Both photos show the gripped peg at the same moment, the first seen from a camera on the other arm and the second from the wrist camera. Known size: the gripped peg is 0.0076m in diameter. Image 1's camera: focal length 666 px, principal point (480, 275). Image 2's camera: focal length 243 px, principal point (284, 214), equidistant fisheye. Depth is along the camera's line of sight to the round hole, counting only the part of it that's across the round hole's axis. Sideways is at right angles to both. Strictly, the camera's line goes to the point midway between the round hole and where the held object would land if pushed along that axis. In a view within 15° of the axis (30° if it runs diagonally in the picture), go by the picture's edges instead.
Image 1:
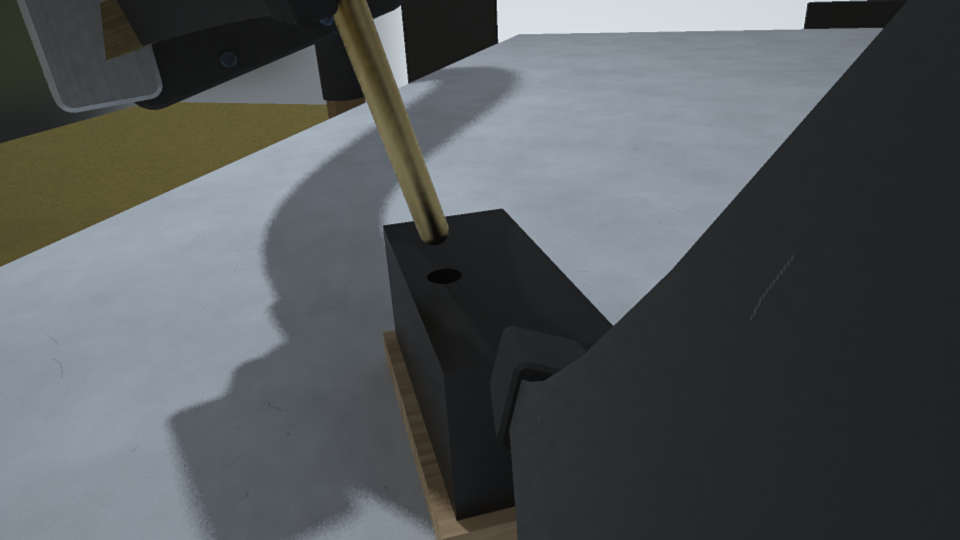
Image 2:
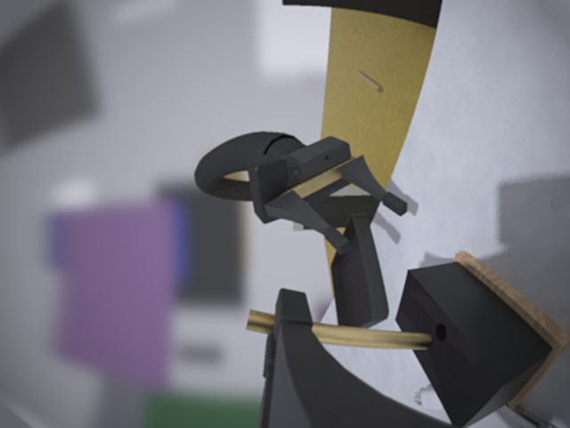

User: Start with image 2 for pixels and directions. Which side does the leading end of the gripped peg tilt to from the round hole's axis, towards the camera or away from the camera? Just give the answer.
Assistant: Away
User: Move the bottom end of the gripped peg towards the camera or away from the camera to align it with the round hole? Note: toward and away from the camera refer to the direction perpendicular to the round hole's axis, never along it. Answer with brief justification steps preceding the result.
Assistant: Image 2: leading end at (431, 341), round hole at (441, 332)
Image 1: leading end at (438, 242), round hole at (444, 276)
Let g be the gap along the axis, d the offset away from image 2's camera, and s the offset downward in image 2
s ≈ 2.6 mm
In image 2 it looks 5.1 mm out along the axis: 0.82 g + 0.58 d - 0.01 s = 5.1
In image 1 it looks -0.8 mm across the axis (right is positive): 0.9 d + 0.44 s = -0.8
Solving: g = 7.8 mm, d = -2.2 mm
Answer: Away
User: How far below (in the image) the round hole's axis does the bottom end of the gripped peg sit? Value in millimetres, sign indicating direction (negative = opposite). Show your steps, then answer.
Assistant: Leading end at (431, 341), round hole at (441, 332)
Gap along the axis ≈ 7.9 mm
Pushed straight in, it lands at (444, 336)
Its miss has a component of 5.5 px down in the image
Scale that way ≈ 2.08 px/mm
Offset = 5.5 / 2.08 = 2.6 mm
Answer: 2.6
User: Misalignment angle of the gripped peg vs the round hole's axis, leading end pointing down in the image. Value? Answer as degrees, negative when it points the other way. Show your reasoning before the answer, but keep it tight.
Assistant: Leading end at (431, 341)
50 mm back along its center line: (325, 333)
If it were straight, that would be at (319, 362)
The difference has a component of 27.5 px up in the image
At about 2.54 px/mm, that's 27.5 / 2.54 = 10.8 mm
Its back end leans asin(10.8 / 50) = 12° that way, so its leading end points down in the image
Answer: 12
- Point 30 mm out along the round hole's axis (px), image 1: (435, 161)
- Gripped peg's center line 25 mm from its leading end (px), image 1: (405, 154)
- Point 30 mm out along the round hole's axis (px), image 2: (383, 346)
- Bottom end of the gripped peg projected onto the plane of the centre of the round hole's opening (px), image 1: (440, 270)
